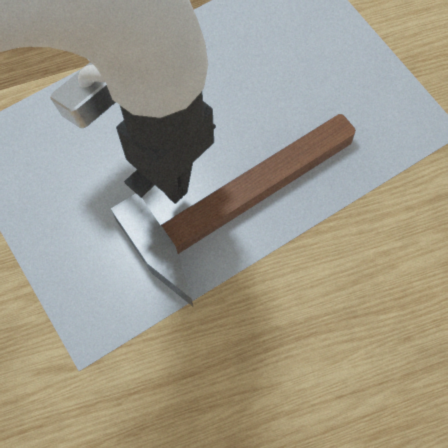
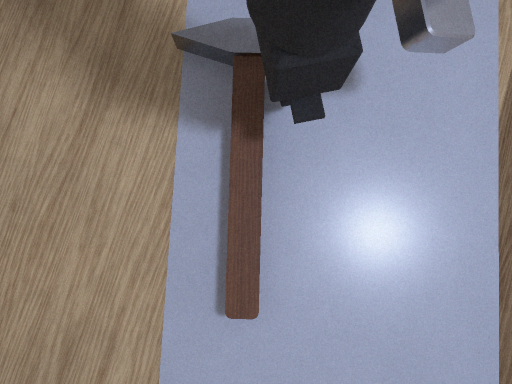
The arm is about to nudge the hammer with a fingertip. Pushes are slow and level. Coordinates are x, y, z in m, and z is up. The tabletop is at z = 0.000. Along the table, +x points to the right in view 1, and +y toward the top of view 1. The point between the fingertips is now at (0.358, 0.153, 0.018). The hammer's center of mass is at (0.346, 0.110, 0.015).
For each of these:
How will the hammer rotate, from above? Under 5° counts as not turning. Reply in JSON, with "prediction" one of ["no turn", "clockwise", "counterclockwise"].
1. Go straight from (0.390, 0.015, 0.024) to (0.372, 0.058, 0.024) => {"prediction": "no turn"}
